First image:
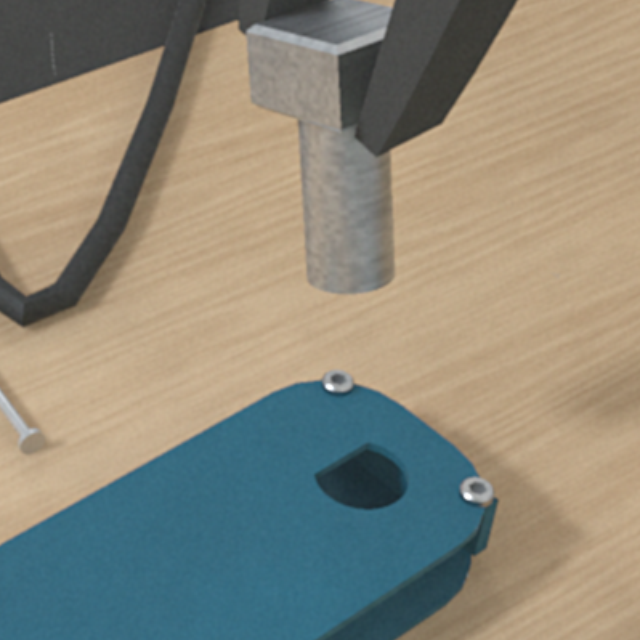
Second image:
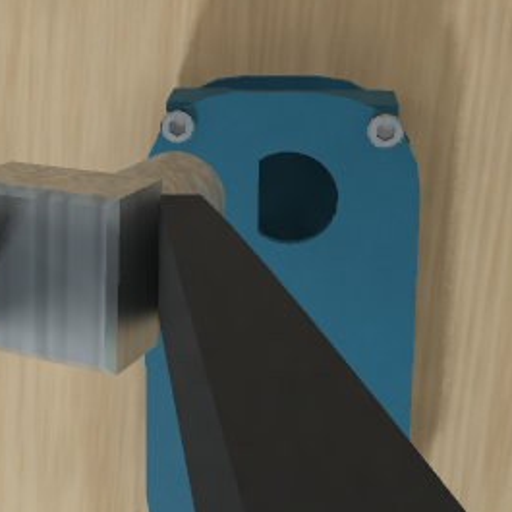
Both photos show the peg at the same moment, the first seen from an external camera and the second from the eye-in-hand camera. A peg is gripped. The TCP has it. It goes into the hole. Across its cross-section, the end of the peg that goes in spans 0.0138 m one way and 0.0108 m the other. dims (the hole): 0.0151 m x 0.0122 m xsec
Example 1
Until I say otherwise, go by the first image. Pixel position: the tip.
(350, 275)
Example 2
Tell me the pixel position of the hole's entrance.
(361, 474)
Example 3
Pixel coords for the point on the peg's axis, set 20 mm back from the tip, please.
(345, 155)
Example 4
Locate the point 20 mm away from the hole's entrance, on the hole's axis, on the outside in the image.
(377, 383)
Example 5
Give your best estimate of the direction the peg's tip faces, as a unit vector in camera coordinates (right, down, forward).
[0.11, 0.91, 0.41]
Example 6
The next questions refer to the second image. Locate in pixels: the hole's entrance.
(288, 198)
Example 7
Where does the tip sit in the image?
(178, 200)
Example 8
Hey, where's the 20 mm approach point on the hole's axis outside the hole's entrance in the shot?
(286, 237)
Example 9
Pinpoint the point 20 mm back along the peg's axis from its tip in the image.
(116, 233)
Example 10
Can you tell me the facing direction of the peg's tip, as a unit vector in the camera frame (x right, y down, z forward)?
[0.52, -0.15, 0.84]
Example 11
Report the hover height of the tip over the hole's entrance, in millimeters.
28.1
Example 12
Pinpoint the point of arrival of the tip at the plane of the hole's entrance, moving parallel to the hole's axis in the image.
(195, 151)
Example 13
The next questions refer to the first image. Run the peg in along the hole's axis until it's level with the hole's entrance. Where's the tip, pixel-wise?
(330, 405)
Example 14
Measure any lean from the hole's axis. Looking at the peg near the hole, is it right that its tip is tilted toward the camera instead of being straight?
Yes
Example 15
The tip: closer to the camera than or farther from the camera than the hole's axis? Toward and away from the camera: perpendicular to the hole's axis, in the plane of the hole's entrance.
Farther
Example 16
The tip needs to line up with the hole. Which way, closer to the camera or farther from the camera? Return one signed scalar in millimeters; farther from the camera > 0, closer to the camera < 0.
-14.7
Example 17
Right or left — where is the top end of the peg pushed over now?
It is pushed over to the left.
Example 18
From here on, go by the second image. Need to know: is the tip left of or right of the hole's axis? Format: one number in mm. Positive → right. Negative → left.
-15.4
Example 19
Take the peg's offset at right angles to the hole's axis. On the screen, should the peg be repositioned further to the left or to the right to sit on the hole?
It should be repositioned further to the right.
